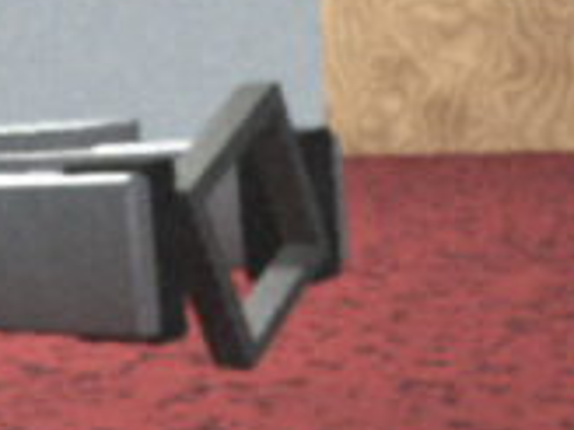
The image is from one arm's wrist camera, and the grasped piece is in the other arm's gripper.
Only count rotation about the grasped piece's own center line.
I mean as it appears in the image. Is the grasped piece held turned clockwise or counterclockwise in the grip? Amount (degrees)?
26° counterclockwise
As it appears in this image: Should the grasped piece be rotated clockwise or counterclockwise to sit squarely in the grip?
Clockwise
